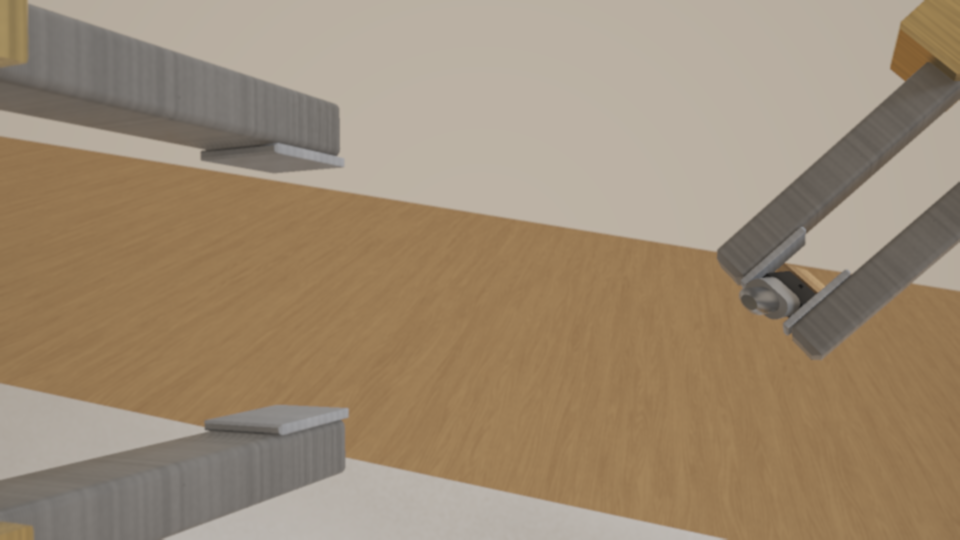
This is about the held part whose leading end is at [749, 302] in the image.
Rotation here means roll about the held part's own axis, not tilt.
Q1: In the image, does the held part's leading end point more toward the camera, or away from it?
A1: toward
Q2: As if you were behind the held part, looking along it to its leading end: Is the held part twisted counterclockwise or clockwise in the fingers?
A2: clockwise
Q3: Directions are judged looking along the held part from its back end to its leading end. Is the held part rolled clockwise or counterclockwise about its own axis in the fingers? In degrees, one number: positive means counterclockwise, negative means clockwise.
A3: -3
